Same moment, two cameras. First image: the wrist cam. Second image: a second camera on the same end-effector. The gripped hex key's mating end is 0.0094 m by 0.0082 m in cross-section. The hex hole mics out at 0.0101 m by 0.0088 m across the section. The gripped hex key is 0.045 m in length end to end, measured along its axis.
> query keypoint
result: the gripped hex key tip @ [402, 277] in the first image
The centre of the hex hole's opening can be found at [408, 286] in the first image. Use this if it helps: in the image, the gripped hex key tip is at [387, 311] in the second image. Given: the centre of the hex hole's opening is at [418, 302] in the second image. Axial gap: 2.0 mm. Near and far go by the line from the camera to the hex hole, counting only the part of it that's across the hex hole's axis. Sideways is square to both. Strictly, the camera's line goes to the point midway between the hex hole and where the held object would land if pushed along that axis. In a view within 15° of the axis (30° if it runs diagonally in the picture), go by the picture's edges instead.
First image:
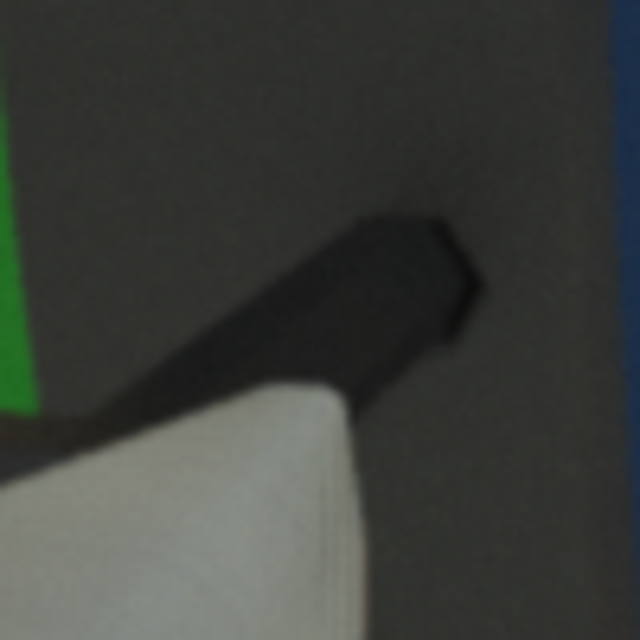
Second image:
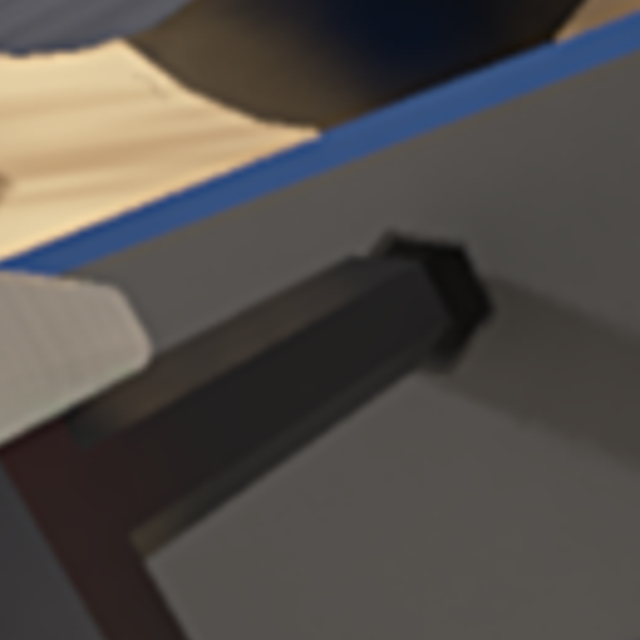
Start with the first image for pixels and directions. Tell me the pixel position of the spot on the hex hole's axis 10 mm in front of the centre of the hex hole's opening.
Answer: [365, 338]
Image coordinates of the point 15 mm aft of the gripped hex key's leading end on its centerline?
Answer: [314, 350]
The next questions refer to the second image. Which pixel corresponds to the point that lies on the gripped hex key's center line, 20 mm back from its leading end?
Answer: [231, 405]
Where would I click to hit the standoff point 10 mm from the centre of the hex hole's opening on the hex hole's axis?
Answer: [350, 331]
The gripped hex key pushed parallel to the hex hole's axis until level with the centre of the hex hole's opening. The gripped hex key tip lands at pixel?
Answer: [400, 305]
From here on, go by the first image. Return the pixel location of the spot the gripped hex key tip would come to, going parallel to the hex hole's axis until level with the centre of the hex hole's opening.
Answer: [411, 268]
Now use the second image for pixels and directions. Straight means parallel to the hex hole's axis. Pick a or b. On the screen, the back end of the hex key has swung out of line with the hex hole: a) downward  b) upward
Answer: a
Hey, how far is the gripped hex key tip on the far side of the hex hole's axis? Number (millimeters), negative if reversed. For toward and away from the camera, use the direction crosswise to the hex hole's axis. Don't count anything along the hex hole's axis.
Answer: 1.3
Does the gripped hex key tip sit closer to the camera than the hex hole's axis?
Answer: No
